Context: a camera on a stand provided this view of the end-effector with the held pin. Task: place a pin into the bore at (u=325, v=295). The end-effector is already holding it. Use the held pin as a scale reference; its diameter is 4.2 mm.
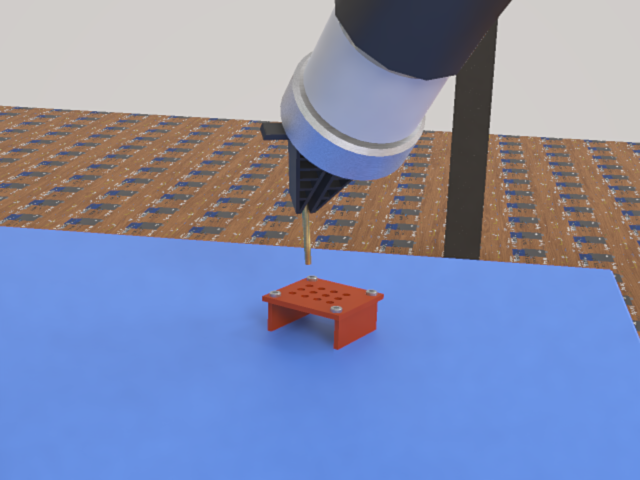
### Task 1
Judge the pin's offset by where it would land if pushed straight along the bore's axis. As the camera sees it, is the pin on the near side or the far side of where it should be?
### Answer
the far side
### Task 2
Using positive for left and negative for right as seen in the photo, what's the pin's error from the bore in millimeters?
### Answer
+11.3 mm
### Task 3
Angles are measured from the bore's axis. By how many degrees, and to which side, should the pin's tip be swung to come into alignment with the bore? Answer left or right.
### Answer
5.0 degrees, left
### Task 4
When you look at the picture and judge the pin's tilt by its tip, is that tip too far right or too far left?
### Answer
The tip is too far right.
